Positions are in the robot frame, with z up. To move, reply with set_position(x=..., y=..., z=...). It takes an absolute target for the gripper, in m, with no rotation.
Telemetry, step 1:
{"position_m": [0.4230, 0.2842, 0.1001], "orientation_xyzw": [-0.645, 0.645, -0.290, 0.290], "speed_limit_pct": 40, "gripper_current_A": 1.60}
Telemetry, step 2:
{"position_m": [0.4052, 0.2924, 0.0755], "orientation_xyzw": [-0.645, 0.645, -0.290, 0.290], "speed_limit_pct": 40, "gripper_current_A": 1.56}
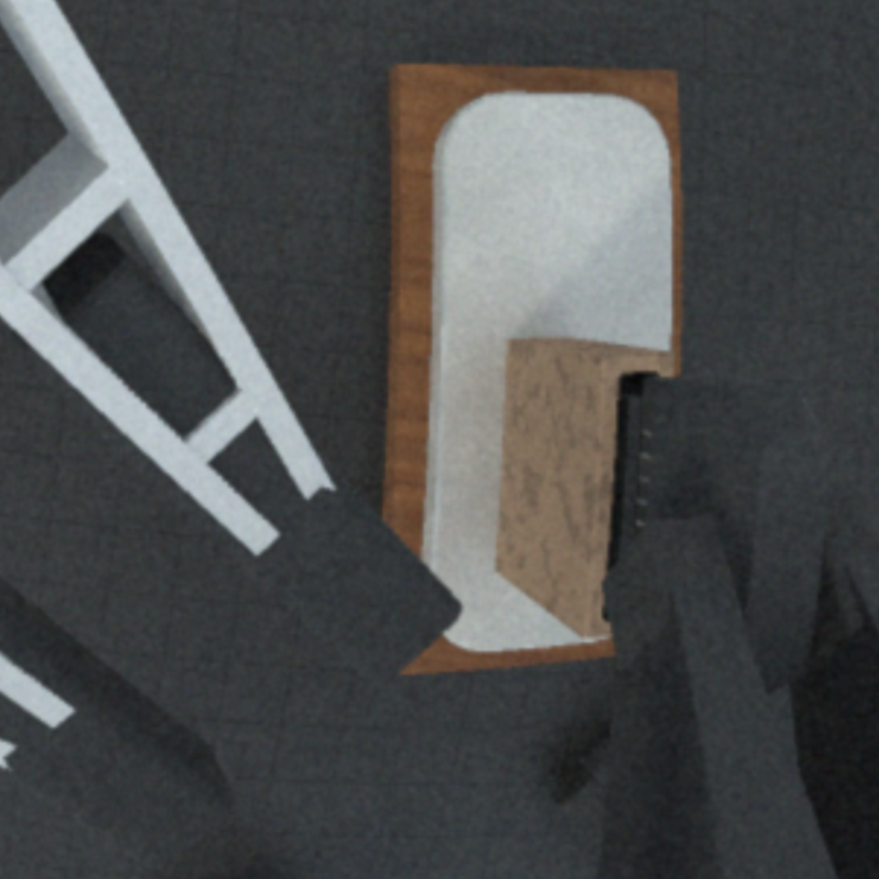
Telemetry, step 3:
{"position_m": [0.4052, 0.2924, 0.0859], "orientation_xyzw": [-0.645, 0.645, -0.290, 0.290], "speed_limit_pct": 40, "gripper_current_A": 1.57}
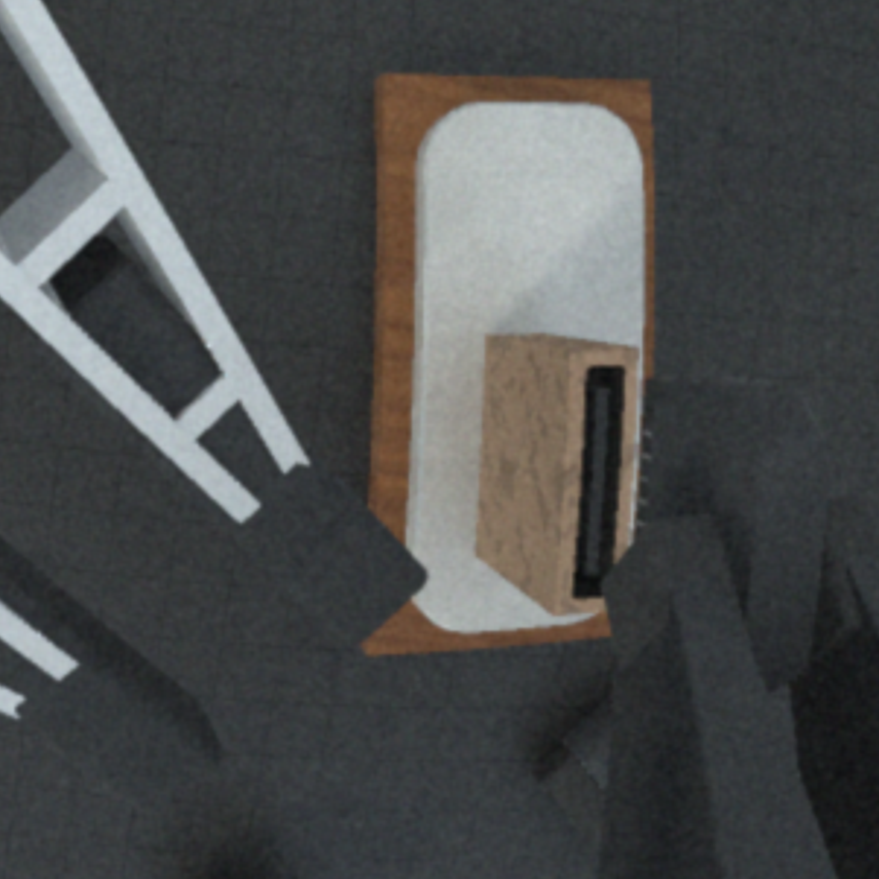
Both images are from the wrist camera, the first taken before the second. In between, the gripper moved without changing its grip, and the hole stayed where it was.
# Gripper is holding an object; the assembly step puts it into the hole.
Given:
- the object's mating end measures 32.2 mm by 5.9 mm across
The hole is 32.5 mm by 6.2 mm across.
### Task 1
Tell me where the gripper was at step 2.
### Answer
[0.4052, 0.2924, 0.0755]
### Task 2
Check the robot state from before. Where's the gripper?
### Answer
[0.4052, 0.2924, 0.0859]
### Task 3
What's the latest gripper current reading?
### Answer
1.57 A
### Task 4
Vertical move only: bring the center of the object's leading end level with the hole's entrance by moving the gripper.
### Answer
set_position(x=0.4052, y=0.2924, z=0.0685)
